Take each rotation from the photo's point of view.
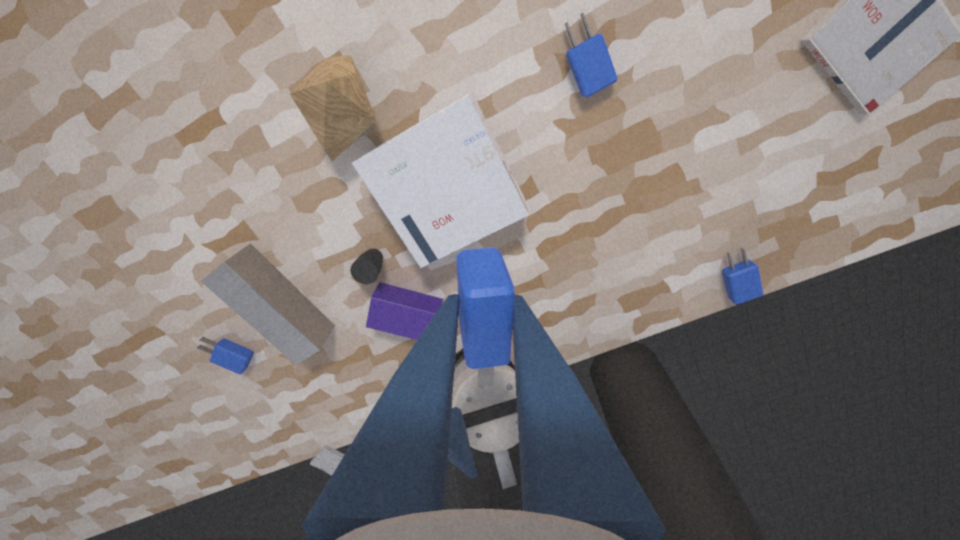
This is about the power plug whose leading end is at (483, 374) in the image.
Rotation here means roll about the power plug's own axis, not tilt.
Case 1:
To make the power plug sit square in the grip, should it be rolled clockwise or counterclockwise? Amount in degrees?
Clockwise, 10°

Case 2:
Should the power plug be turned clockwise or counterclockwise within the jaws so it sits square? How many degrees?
Clockwise, 10°

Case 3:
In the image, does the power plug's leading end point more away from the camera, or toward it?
Away
